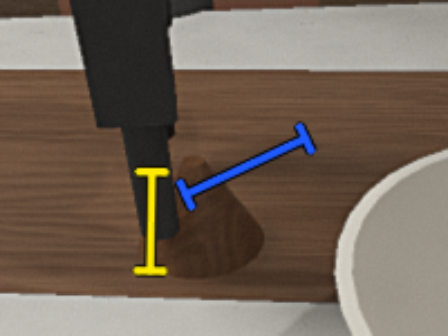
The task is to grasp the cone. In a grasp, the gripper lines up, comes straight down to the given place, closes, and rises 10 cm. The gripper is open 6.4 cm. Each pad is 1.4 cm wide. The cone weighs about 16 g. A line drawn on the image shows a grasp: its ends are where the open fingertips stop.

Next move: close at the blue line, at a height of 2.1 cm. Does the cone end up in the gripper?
No
